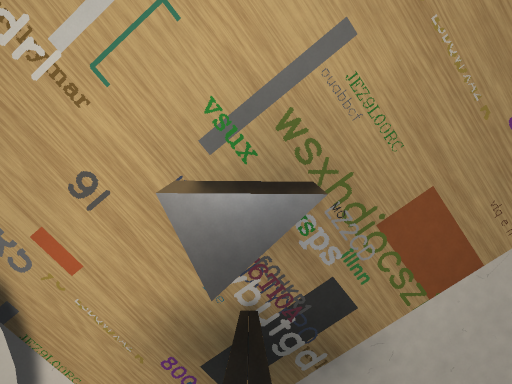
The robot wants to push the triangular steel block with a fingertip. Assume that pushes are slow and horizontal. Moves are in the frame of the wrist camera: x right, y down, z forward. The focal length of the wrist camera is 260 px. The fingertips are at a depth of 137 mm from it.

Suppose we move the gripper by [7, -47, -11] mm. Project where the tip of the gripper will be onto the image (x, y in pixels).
[263, 228]

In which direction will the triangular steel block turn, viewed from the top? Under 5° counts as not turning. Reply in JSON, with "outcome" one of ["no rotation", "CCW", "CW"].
{"outcome": "CCW"}

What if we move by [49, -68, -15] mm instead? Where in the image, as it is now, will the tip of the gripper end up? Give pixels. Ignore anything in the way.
[351, 183]

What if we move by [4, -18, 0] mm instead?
[256, 278]

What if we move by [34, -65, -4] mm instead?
[316, 190]

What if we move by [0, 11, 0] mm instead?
[249, 333]
